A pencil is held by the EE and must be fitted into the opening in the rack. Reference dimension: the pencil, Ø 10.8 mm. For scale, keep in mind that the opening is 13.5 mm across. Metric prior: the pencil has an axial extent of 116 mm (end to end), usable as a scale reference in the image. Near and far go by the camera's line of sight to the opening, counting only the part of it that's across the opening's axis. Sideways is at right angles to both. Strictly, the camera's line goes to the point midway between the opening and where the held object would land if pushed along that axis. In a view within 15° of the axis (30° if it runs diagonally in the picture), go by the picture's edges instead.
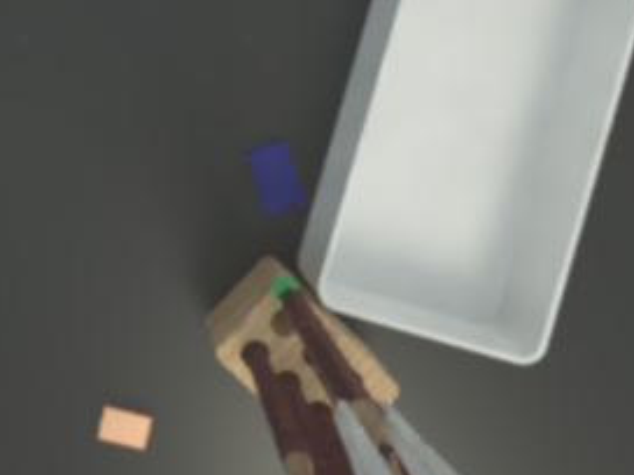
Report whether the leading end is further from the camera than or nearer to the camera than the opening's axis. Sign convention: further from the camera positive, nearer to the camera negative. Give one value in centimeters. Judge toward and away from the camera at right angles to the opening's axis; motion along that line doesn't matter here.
-1.50

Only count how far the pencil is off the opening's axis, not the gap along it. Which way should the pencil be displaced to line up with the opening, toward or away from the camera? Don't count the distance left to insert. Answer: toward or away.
away
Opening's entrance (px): (285, 322)
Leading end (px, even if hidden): (284, 287)
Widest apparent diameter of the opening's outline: 30 px
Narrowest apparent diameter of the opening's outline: 30 px
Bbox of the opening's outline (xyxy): [270, 308, 300, 337]
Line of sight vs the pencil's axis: 24 degrees
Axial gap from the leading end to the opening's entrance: 0.19 cm
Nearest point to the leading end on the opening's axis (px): (286, 324)
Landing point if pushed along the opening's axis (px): (283, 286)
